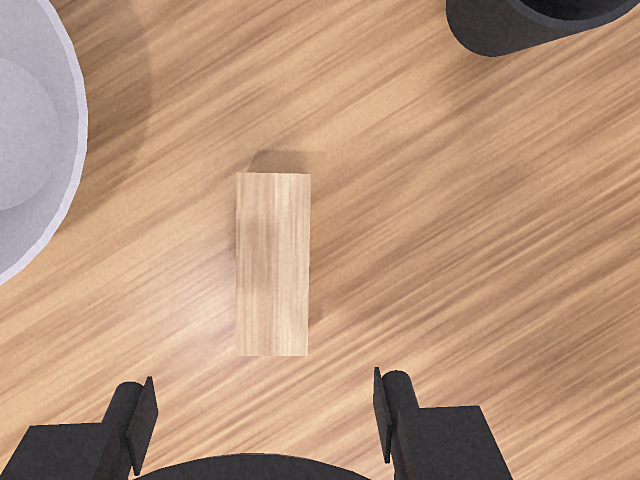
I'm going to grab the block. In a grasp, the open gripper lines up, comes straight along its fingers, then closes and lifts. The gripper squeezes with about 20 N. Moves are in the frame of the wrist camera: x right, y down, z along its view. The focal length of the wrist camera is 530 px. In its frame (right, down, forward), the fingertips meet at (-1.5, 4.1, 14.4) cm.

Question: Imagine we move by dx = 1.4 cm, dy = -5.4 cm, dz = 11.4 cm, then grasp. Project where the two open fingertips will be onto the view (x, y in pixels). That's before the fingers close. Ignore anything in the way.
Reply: (257, 214) and (378, 211)

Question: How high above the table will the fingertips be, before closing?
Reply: 2.2 cm

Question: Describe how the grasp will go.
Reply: A finger hits the block on the way in.

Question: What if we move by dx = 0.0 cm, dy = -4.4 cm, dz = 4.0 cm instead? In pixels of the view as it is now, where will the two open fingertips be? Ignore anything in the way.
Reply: (191, 234) and (361, 228)

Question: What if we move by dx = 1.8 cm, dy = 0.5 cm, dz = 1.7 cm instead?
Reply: (232, 395) and (425, 387)

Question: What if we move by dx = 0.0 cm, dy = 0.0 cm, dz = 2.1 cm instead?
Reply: (176, 374) and (366, 366)
